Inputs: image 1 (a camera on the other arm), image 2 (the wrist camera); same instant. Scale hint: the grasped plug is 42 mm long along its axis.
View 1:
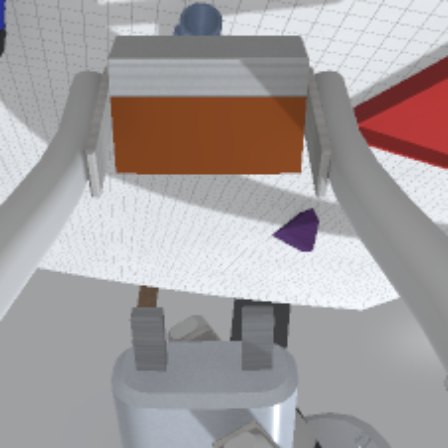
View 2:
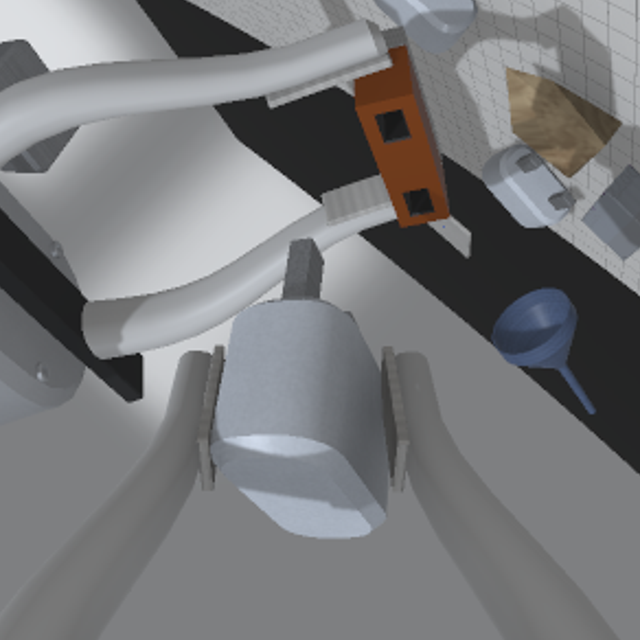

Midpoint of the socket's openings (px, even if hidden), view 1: (208, 159)
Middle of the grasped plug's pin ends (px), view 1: (202, 312)
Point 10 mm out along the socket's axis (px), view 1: (208, 200)
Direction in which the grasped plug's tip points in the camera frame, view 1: [-0.02, -0.95, -0.32]
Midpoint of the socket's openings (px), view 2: (406, 166)
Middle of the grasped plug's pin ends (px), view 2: (328, 286)
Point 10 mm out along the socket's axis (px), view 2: (410, 202)
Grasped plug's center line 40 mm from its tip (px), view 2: (303, 488)
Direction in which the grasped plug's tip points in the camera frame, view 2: [0.12, -0.86, 0.51]
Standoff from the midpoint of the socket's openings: 25.5 mm
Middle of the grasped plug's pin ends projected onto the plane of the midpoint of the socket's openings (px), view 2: (328, 188)
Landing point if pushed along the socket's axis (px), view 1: (201, 209)

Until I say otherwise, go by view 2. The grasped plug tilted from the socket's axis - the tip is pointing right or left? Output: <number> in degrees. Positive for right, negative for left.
5

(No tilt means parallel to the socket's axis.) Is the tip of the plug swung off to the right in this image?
Yes.

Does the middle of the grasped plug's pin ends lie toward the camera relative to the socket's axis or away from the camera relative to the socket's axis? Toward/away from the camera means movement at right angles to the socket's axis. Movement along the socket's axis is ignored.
Away

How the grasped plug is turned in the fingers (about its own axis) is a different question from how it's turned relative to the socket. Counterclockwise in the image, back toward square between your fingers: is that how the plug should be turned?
No

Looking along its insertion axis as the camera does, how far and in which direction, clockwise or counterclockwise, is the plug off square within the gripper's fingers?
It's 20° counterclockwise off square in the fingers.

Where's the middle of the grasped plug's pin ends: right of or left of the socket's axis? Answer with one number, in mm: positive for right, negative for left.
-16.3

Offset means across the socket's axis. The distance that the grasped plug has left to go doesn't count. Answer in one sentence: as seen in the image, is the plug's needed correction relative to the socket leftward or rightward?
Its needed correction is rightward.

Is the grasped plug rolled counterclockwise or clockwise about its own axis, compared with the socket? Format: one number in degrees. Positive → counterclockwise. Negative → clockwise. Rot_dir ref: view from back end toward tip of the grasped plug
1

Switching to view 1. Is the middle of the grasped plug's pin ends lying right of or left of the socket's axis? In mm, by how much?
Left, 1.4 mm

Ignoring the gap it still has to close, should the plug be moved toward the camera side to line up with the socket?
No

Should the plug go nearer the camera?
No
